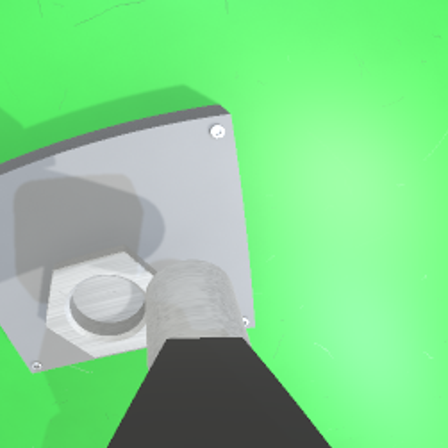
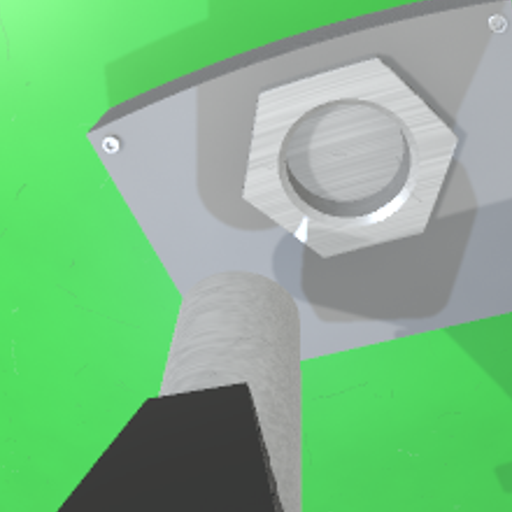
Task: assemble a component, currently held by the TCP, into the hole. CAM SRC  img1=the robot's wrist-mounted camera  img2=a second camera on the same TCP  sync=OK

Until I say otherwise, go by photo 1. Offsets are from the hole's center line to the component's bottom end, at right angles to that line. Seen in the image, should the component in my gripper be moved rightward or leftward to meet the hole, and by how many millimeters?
Leftward, 31 mm
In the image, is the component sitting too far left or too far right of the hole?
Right
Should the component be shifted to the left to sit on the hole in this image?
Yes
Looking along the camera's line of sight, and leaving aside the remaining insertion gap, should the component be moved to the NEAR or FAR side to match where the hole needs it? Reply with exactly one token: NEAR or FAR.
FAR
